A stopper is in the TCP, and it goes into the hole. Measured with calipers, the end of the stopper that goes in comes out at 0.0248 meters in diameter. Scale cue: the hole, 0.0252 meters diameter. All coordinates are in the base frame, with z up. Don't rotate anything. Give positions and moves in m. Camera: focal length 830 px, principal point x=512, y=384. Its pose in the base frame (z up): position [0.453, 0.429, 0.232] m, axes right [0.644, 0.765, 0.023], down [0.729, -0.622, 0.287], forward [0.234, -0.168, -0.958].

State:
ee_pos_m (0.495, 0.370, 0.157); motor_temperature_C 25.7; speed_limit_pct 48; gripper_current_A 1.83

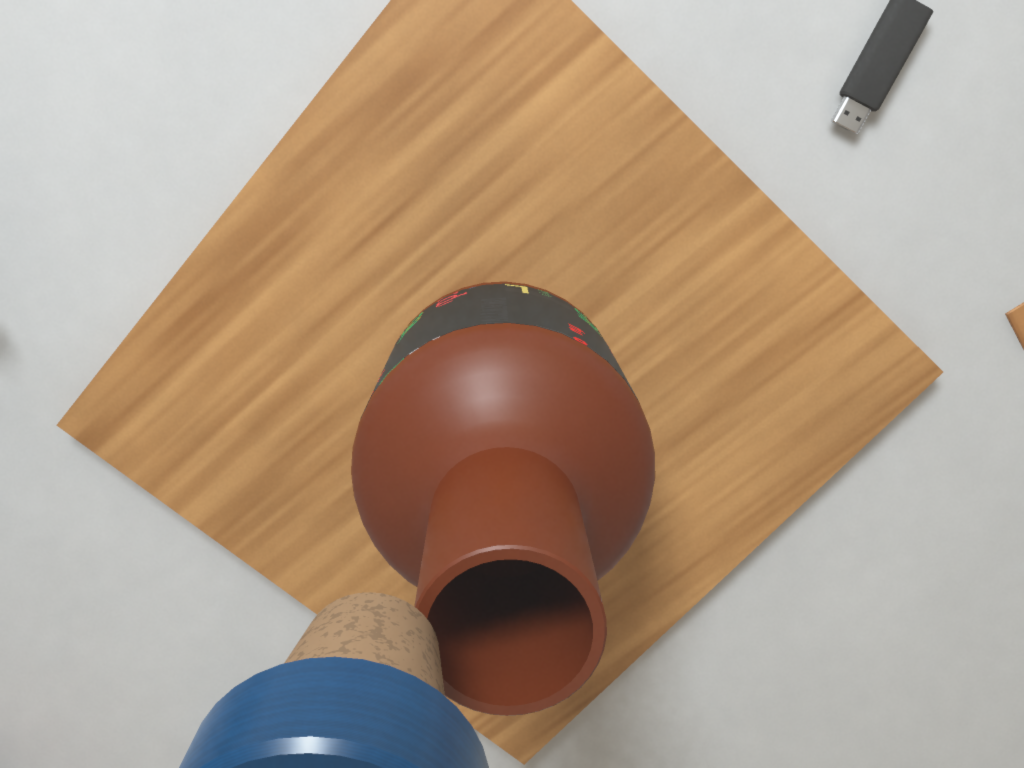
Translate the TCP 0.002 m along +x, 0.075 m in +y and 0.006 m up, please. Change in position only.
(0.002, 0.075, 0.006)

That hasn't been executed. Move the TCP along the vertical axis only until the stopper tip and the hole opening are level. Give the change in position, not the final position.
(0.000, 0.000, -0.004)
